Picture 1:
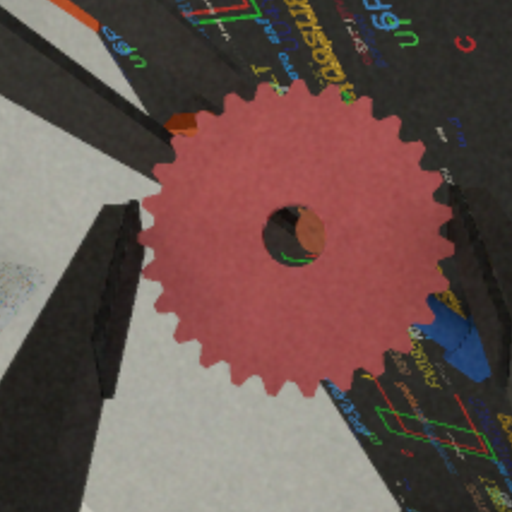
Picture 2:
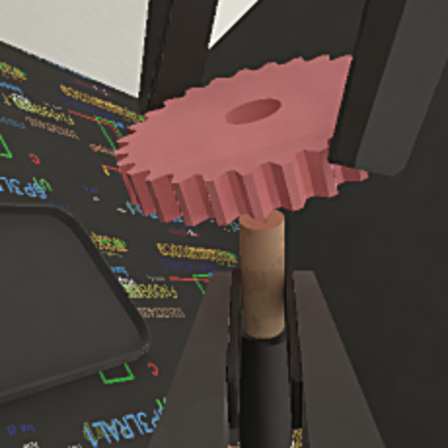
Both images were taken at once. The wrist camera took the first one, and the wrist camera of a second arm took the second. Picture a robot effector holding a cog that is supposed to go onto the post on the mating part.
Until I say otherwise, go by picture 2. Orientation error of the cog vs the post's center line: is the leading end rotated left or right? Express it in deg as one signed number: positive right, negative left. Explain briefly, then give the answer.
Leading end at (263, 150)
10 mm back along its center line: (248, 95)
If it were straight, that would be at (262, 93)
The difference has a component of 14.1 px left
At about 6.24 px/mm, that's 14.1 / 6.24 = 2.3 mm
Its back end leans asin(2.3 / 10) = 13° that way, so its leading end points right
=> 13

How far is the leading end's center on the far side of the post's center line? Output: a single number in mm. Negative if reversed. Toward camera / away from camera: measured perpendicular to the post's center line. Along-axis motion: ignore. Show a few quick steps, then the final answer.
Leading end at (263, 150), post at (261, 218)
Gap along the axis ≈ 14.4 mm
Pushed straight on, it lands at (264, 224)
Its miss has a component of 6.5 px toward the camera
Scale that way ≈ 2.79 px/mm
Offset = 6.5 / 2.79 = 2.3 mm
=> -2.3
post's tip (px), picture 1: (319, 230)
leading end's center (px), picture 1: (294, 236)
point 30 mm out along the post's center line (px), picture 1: (293, 258)
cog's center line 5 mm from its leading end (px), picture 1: (294, 234)
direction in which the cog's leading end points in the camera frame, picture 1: [0.07, 0.16, 0.98]
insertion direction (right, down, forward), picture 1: [0.22, -0.01, 0.98]
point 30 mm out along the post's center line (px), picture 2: (258, 54)
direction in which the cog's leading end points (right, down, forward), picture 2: [0.27, 0.84, 0.48]
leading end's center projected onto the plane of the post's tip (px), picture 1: (307, 224)
